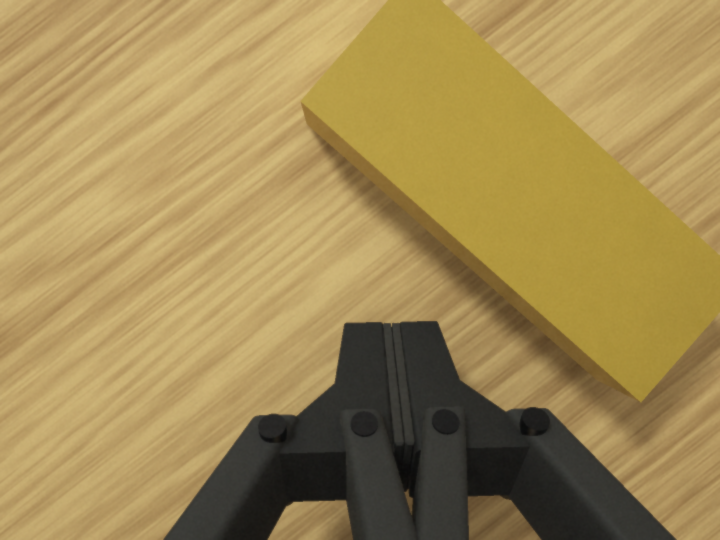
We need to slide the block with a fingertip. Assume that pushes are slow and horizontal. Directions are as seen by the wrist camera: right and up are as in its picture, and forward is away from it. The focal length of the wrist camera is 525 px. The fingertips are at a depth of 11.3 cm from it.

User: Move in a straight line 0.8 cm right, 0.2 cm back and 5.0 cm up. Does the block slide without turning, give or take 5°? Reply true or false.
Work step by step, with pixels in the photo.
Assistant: The push goes from [389, 349] to [427, 114].
In the photo, it goes mostly up.
The center of mass is at [513, 197].
The push's line passes left of the center of mass.
Pushing up, left of the center of mass, turns it clockwise.
Answer: false

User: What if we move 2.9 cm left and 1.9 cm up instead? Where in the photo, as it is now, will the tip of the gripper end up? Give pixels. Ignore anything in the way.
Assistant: [255, 260]

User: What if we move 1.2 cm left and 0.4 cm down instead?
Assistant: [333, 366]
